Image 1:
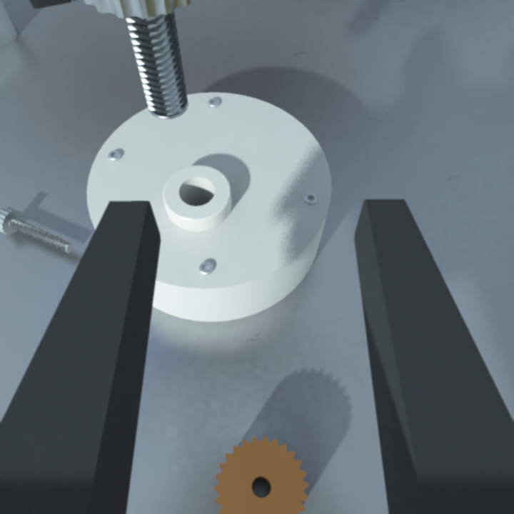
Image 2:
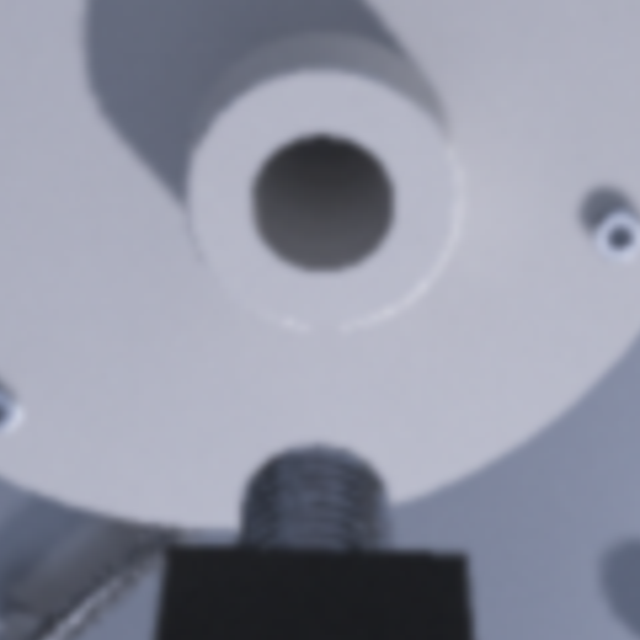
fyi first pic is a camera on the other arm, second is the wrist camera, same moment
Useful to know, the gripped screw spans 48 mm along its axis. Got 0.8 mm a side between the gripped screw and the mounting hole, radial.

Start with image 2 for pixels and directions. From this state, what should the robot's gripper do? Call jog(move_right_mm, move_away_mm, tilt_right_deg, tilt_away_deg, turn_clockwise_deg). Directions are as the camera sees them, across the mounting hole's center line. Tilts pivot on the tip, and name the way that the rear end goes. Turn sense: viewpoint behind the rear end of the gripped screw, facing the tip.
jog(-0.1, -4.2, 0, 0, 0)
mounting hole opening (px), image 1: (196, 191)
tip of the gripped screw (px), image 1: (168, 105)
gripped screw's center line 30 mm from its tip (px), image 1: (148, 7)
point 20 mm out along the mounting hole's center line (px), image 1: (191, 155)
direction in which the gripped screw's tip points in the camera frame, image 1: [-0.02, 0.48, 0.88]
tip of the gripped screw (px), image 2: (315, 505)
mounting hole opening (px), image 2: (322, 205)
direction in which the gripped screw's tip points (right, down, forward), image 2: [0.01, -0.68, 0.73]
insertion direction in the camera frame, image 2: [0.01, -0.68, 0.73]
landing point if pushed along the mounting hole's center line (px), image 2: (322, 247)
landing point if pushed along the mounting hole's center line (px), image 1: (186, 194)
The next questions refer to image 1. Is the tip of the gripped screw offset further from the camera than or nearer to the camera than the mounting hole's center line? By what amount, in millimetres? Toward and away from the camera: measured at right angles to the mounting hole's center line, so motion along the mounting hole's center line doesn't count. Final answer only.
nearer, 0.6 mm
